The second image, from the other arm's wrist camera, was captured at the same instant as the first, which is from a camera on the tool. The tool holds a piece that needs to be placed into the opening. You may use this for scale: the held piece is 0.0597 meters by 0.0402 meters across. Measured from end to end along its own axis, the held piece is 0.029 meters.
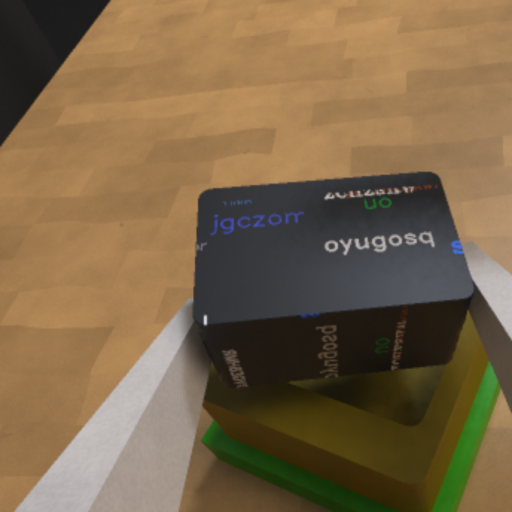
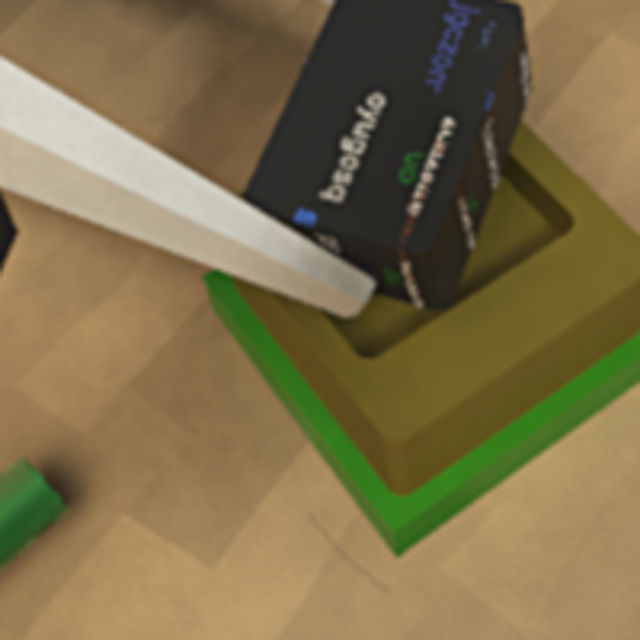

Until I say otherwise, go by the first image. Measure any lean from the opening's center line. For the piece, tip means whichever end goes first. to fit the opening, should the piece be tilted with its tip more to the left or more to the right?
right
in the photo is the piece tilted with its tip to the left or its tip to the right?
left
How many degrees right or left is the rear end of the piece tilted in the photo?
9° right.
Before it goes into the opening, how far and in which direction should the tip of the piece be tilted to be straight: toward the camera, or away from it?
5° toward the camera
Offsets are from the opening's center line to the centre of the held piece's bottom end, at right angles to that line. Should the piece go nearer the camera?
No
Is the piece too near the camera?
Yes
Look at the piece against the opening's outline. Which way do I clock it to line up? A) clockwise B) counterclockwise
A
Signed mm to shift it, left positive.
-2.8 mm
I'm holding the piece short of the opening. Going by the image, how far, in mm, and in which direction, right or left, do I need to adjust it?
2.8 mm, right
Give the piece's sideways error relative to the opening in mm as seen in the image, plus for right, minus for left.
-2.8 mm
